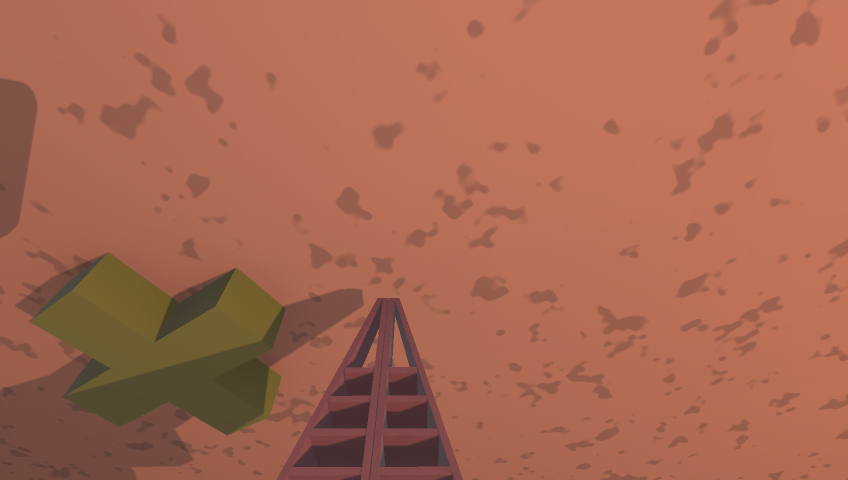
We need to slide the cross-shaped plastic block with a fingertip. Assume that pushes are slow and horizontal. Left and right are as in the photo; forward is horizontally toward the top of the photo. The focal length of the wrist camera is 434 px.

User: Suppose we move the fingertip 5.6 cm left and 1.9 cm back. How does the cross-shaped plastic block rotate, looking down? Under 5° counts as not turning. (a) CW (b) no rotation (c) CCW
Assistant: b
